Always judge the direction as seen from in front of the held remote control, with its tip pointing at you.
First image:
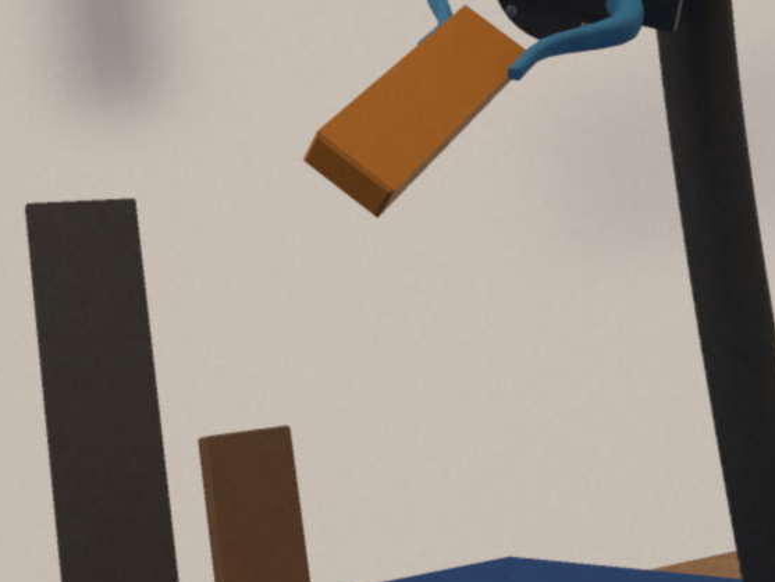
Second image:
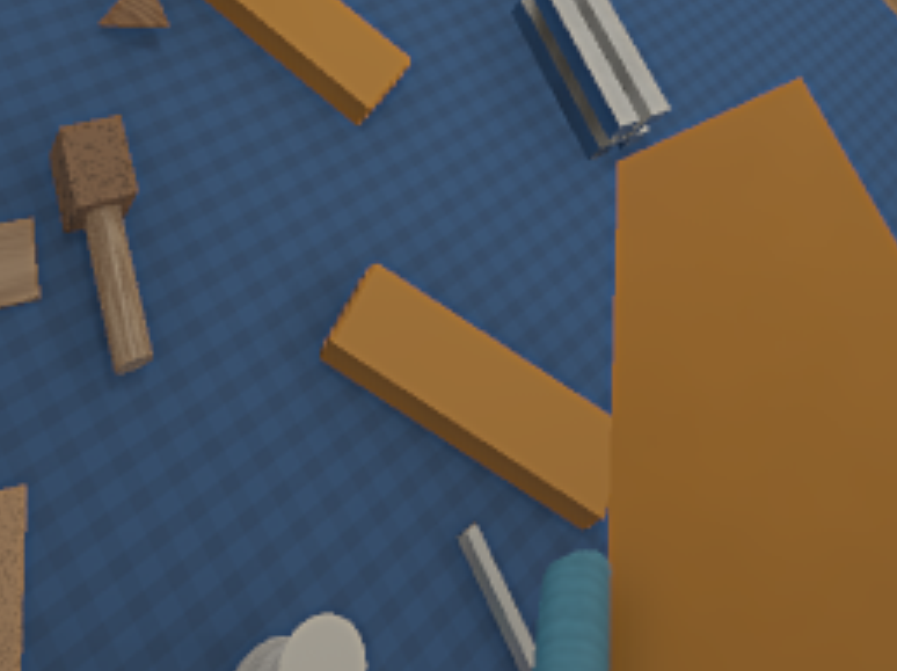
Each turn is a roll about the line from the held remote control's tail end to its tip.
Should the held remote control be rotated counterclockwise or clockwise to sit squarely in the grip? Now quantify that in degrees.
Counterclockwise, 25.2°
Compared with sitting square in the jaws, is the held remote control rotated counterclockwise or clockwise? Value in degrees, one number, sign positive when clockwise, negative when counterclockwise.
25.2
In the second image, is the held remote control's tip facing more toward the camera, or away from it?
Away
